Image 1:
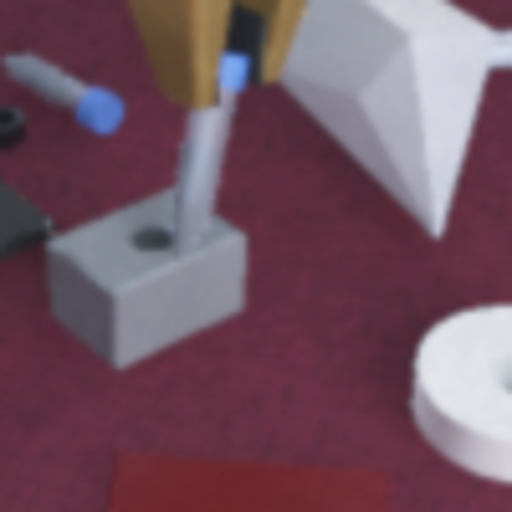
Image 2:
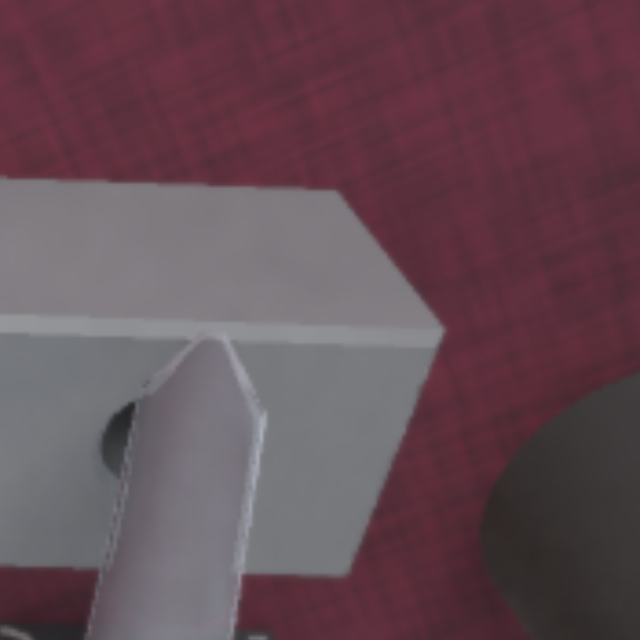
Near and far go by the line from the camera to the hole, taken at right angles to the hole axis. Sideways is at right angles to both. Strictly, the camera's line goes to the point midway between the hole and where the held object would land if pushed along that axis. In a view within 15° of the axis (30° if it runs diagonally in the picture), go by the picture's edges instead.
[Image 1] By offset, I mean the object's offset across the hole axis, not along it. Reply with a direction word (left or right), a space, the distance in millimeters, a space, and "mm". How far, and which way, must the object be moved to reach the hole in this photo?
left 6.3 mm
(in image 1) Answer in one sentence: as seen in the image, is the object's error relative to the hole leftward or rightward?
Its error is rightward.
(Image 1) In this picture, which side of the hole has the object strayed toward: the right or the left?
It has strayed toward the right.
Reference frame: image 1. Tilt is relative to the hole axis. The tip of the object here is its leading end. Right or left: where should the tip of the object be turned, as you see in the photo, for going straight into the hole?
right
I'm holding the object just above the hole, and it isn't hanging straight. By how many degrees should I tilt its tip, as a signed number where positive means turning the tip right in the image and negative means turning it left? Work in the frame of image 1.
12°
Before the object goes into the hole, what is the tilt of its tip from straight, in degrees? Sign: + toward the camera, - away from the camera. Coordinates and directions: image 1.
+24°
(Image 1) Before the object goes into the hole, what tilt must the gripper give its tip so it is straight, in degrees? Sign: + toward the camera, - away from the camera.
-24°
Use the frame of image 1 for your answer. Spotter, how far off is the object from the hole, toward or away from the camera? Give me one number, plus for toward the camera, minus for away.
+9.2 mm
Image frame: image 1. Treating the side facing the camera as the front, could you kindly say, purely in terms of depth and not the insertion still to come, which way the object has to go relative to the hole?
Toward the back
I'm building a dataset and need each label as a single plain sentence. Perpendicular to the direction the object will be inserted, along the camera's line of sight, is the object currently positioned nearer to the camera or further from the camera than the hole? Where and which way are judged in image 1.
It is positioned nearer to the camera.
